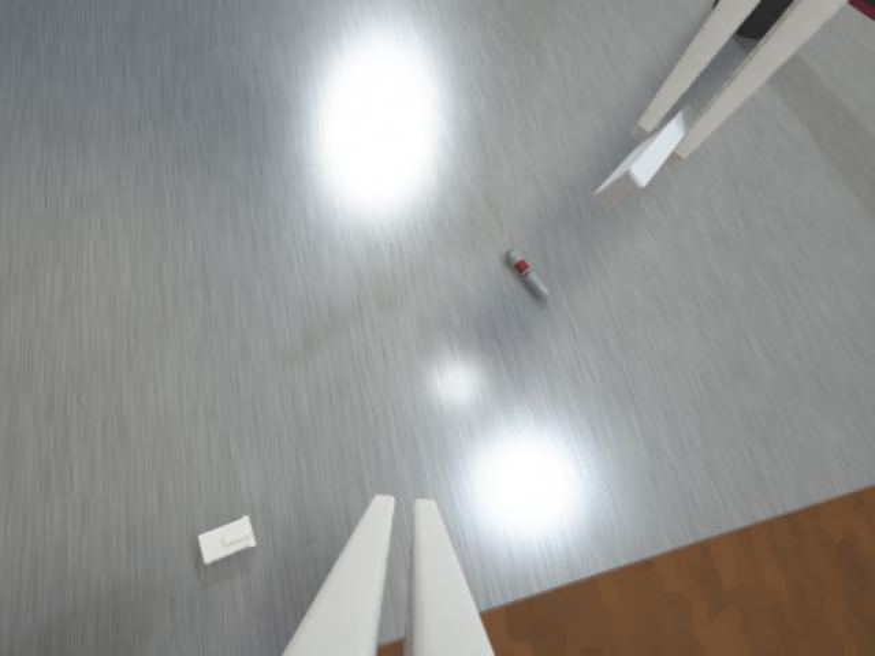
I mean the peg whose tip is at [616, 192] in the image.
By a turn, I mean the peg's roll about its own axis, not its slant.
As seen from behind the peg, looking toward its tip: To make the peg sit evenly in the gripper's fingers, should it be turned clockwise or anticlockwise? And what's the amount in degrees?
Clockwise, 15 degrees
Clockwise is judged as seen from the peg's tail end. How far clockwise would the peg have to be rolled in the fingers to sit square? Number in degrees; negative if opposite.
15
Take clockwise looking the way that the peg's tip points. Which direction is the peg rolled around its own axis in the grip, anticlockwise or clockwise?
Anticlockwise
